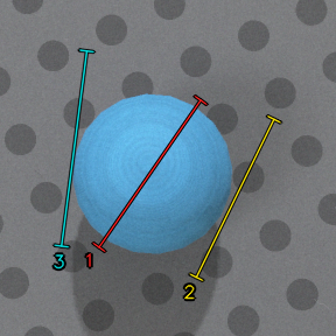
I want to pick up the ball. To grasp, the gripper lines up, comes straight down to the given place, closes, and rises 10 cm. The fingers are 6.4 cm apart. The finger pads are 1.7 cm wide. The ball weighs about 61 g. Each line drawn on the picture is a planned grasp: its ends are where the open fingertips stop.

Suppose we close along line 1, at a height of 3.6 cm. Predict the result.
It's held firmly, and lifts cleanly.
